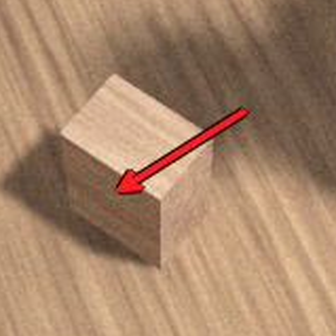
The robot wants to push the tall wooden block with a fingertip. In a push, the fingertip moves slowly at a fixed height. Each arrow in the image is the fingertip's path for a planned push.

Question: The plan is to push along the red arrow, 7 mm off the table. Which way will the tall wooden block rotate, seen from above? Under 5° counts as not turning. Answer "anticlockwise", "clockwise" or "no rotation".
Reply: anticlockwise
